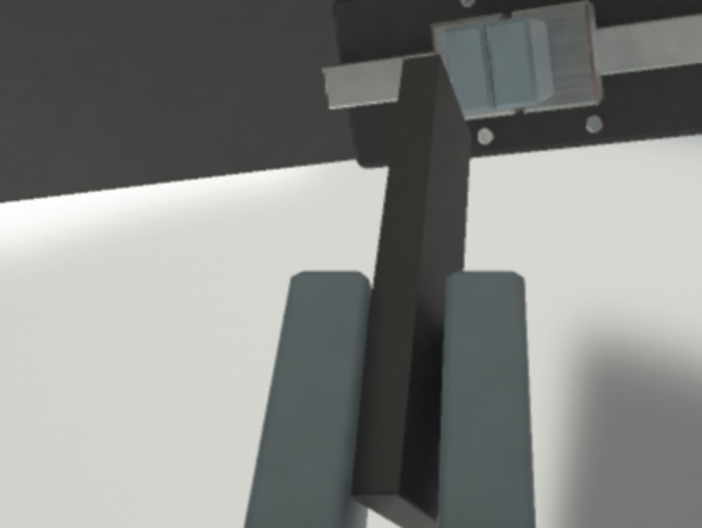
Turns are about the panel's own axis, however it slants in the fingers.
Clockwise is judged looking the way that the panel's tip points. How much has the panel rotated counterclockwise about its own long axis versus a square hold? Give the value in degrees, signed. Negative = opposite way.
13
